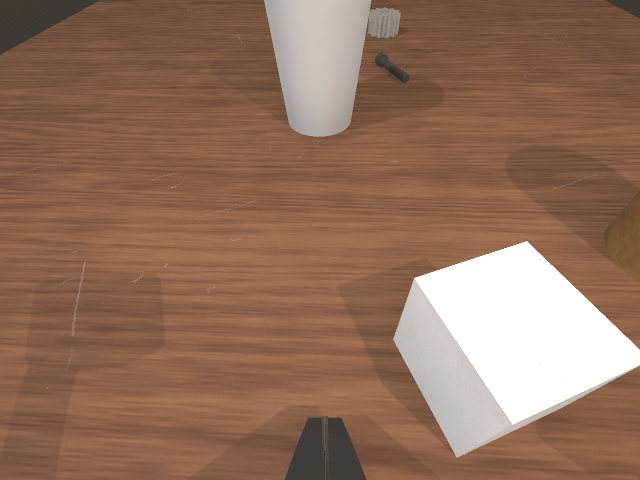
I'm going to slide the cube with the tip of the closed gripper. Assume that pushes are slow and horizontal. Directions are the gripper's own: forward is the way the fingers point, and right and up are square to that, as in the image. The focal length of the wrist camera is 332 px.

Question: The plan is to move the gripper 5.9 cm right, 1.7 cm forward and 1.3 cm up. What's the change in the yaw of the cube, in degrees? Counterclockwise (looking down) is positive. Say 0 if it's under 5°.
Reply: 0
